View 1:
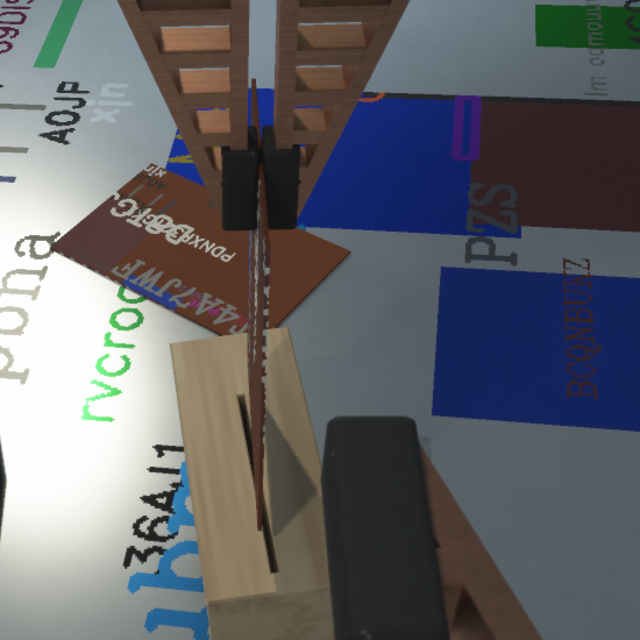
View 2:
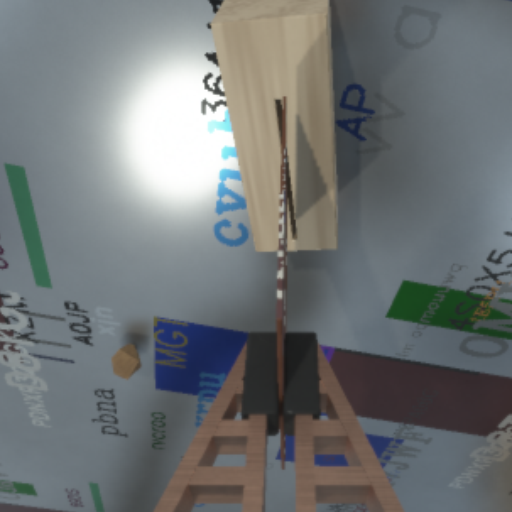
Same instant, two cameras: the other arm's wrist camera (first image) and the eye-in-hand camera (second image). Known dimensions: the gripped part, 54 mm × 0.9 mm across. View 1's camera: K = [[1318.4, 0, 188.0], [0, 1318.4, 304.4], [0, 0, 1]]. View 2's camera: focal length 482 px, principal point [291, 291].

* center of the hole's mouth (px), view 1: [257, 478]
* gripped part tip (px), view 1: [253, 440]
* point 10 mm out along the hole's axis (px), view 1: [255, 451]
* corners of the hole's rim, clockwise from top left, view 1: [237, 397], [244, 396], [278, 569], [270, 570]
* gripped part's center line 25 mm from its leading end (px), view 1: [255, 369]
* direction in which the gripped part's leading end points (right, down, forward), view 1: [0.02, 0.72, 0.70]
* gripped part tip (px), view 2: [285, 178]
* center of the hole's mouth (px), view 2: [287, 178]
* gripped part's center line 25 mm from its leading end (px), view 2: [284, 224]
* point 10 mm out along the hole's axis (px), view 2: [285, 194]
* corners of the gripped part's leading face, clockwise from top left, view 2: [283, 101], [286, 101], [287, 239], [284, 239]
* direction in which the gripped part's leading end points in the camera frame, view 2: [0.00, -0.70, 0.71]
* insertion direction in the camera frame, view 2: [0.06, -0.71, 0.71]
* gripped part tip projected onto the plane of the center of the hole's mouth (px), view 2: [287, 165]
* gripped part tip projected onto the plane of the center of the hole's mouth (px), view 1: [255, 462]
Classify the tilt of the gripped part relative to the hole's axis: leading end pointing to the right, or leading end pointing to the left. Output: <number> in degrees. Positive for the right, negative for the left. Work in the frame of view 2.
-4
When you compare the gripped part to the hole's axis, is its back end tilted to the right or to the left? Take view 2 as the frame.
right
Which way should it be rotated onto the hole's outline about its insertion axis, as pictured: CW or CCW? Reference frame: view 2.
CCW
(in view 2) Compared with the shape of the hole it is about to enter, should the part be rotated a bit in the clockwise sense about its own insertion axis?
No
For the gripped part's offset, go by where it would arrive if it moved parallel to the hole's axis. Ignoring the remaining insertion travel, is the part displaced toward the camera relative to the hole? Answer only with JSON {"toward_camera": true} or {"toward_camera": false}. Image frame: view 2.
{"toward_camera": true}
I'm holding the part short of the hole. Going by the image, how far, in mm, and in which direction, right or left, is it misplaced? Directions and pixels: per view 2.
0.7 mm, left
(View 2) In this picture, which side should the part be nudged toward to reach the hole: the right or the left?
It should be nudged toward the right.
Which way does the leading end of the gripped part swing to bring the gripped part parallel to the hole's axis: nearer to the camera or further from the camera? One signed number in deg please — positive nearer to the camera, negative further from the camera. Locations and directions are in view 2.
1
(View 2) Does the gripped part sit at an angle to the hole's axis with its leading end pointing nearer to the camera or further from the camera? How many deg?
further, 1°
